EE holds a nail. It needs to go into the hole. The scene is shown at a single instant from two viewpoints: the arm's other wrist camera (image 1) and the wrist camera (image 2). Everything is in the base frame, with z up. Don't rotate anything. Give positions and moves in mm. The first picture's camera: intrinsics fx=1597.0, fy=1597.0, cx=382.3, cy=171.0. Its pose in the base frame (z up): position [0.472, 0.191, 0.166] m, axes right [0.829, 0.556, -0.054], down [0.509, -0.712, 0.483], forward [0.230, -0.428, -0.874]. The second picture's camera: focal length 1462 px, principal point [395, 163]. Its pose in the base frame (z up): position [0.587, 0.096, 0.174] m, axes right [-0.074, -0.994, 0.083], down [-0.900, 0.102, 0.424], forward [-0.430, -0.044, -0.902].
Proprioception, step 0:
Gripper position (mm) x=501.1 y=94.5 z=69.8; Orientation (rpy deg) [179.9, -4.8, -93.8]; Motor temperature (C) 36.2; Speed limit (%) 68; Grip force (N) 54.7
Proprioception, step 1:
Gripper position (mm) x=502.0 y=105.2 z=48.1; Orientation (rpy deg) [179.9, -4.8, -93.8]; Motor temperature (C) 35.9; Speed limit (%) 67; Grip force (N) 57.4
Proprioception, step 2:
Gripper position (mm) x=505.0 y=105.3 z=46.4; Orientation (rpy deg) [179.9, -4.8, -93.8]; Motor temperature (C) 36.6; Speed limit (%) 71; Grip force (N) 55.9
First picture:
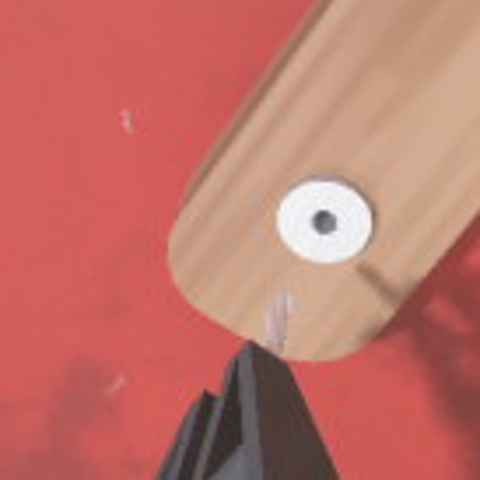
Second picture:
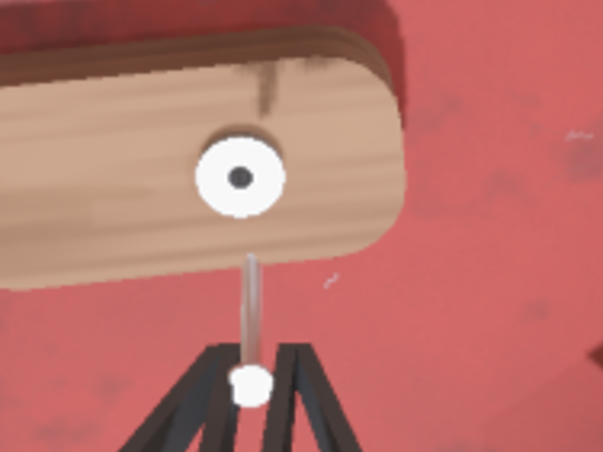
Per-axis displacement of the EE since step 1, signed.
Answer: x=3.0 y=0.1 z=-1.7
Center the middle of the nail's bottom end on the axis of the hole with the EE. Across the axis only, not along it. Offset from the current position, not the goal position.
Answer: x=2.8 y=1.1 z=0.0
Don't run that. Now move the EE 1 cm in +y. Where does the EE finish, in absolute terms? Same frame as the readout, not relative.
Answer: x=505.0 y=115.3 z=46.4
